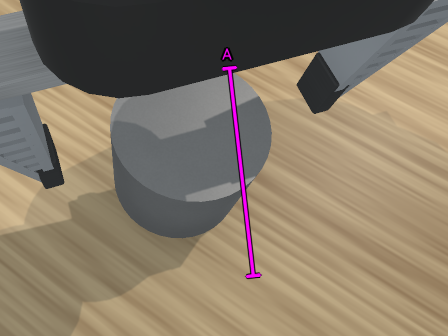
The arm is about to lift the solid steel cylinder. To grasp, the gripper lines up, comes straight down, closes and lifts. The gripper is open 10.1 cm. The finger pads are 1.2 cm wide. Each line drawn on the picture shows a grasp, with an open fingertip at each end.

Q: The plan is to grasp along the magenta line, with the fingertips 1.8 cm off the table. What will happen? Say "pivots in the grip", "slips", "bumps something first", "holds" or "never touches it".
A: slips
